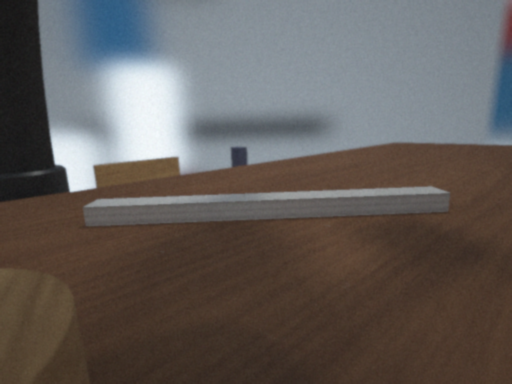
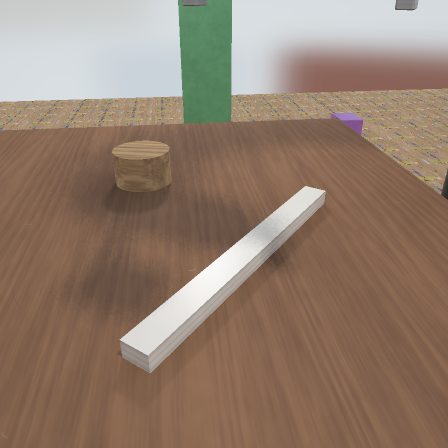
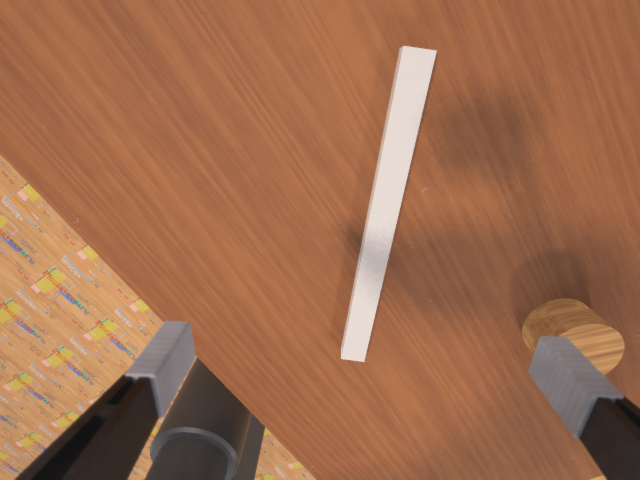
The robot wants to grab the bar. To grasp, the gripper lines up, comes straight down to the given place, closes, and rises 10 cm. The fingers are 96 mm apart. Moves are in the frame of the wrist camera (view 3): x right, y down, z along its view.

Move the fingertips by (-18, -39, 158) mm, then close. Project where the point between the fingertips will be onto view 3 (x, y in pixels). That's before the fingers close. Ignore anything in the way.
(311, 228)

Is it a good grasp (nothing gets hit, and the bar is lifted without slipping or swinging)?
No
